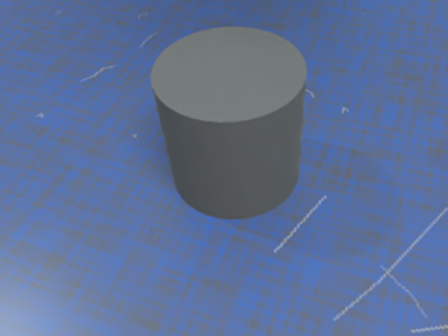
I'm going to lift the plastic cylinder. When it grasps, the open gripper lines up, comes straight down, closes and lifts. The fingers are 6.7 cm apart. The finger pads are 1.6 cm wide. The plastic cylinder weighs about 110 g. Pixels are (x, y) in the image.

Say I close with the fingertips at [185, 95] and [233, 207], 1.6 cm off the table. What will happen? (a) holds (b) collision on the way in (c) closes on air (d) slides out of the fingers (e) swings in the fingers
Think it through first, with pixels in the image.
Way in: clear.
The fingers overlap it by 3.6 cm from their tips.
Width at the pads: 5.3 cm
Once gripped, the pads press on it about 10° from head-on.
Weight: about 110 g
Center of mass: [232, 123], 1.1 cm horizontally from the middle of where it's gripped
The pads can hold that.
Answer: a
